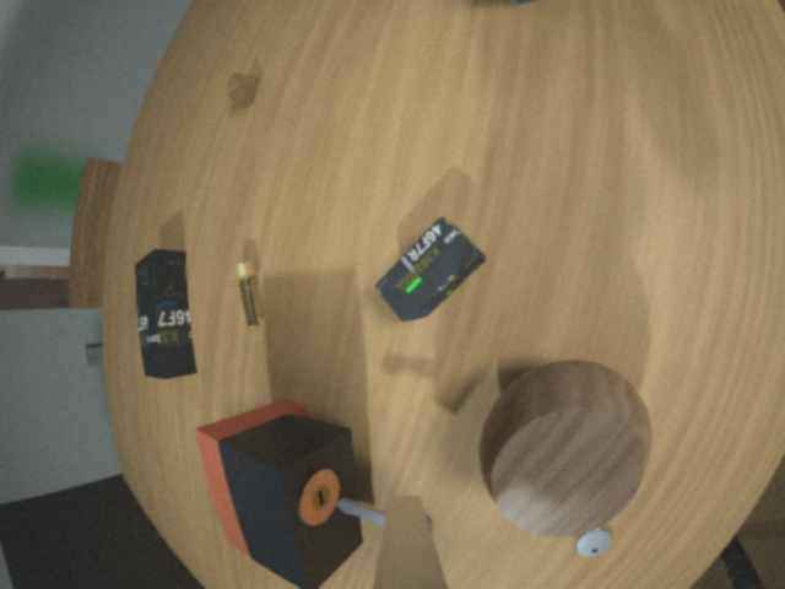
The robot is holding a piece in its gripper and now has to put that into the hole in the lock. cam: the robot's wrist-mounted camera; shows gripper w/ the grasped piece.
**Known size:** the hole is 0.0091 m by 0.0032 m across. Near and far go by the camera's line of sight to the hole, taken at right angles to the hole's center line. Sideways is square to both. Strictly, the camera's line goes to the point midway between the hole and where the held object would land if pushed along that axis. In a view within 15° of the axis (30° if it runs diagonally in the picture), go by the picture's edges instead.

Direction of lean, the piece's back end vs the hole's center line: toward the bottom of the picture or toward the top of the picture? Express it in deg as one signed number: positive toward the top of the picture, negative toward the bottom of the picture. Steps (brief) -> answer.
Tip at (337, 503)
30 mm back along its center line: (393, 523)
If it were straight, that would be at (394, 520)
The difference has a component of 2.9 px toward the bottom of the picture
At about 2.11 px/mm, that's 2.9 / 2.11 = 1.4 mm
Its back end leans asin(1.4 / 30) = 3° that way, so its tip points toward the top of the picture
Answer: -3
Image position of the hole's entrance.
(321, 497)
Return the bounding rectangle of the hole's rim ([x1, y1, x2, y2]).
[318, 489, 324, 506]
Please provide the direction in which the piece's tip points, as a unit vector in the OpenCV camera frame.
[-0.89, -0.01, 0.45]
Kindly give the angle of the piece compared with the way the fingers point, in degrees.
63°
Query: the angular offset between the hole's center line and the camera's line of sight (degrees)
56°
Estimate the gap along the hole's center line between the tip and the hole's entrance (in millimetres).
9.8 mm
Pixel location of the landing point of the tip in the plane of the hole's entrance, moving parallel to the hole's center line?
(321, 497)
